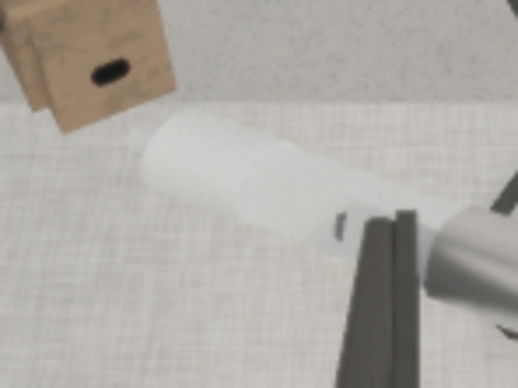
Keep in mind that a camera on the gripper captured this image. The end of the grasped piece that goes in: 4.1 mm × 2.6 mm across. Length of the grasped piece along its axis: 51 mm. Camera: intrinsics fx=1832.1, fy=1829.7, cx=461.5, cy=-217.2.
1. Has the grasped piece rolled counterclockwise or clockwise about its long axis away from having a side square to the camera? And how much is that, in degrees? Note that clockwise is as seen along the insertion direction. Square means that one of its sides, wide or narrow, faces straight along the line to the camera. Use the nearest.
Hard to tell from this view: somewhere between 13 degrees counterclockwise and 42 degrees counterclockwise. I'd look again from closer, or from another side.
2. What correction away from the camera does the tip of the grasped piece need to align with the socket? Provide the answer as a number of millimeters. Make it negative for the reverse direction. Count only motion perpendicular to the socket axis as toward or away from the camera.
-2.7
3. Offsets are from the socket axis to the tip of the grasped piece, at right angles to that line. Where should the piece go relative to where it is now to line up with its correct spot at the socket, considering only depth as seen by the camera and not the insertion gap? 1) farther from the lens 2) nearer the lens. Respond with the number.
2
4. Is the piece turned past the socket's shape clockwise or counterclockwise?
clockwise
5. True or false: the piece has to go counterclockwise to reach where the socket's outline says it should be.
True.
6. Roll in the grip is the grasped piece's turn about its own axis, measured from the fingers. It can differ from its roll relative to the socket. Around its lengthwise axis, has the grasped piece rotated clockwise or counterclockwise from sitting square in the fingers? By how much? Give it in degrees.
Hard to tell from this view: somewhere between 46 degrees clockwise and 17 degrees clockwise. I'd look again from closer, or from another side.
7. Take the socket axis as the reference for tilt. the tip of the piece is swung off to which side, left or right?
left
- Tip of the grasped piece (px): [138, 134]
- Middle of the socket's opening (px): [110, 72]
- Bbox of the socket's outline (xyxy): [91, 58, 129, 86]
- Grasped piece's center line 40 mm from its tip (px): [472, 258]
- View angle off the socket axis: 41 degrees
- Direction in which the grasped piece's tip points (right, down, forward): [-0.88, -0.22, 0.43]
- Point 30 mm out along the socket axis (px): [212, 253]
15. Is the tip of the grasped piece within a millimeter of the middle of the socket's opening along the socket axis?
No
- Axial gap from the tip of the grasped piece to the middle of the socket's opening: 7.7 mm
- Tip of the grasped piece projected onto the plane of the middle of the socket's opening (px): [114, 92]
